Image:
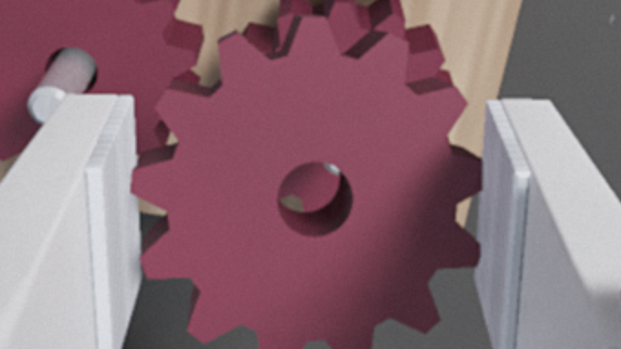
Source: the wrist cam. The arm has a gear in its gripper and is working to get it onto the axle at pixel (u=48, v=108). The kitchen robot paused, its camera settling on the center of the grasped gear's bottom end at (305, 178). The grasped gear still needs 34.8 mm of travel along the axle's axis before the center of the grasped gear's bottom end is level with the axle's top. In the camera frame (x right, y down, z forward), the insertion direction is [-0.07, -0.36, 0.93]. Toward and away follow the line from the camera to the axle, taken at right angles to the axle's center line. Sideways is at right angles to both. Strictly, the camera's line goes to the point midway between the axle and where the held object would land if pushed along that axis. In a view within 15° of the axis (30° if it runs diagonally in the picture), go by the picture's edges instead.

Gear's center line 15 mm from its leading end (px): (314, 197)
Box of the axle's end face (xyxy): [33, 94, 64, 123]
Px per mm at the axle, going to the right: 6.6
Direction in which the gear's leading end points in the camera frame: [-0.15, -0.11, 0.98]
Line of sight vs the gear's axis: 9.7 degrees
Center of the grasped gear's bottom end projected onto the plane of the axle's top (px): (307, 91)

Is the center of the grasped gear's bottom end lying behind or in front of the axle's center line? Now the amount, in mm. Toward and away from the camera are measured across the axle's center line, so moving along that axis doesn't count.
In front, 16.2 mm

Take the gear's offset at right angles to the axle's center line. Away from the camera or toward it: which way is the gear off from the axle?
toward

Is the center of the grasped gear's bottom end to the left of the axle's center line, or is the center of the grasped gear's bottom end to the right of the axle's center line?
Right

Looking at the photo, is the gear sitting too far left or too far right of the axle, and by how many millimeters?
Too far right, 37.4 mm

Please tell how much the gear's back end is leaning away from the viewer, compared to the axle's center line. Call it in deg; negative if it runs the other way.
-15.3

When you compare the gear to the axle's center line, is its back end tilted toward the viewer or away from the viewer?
Toward
